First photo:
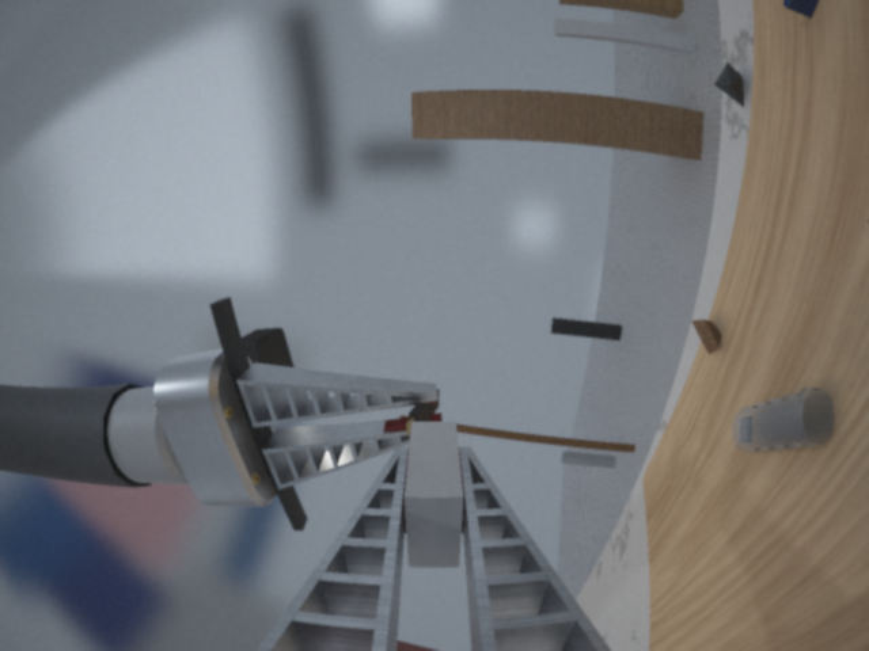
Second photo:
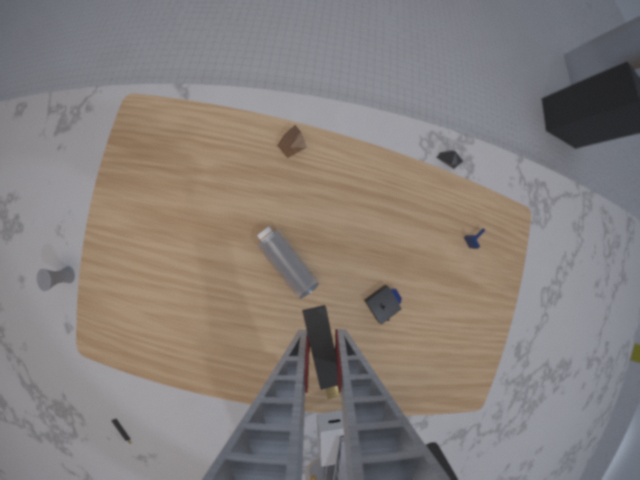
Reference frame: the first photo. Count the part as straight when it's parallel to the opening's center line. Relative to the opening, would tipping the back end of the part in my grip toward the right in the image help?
No
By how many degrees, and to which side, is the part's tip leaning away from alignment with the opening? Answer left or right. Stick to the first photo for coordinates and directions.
16 degrees, left
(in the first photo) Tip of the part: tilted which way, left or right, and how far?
16° to the left
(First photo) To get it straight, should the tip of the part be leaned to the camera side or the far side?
Lean it 7° to the far side.
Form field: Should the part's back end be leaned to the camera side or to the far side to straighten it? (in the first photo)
The back end should be leaned 7° to the camera side.
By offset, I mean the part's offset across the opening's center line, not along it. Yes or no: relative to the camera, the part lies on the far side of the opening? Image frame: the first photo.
Yes
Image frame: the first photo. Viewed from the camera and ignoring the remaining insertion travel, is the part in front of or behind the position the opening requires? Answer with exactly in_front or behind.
behind
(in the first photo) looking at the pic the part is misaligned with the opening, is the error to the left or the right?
to the left
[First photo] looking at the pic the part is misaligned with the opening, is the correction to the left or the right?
to the right
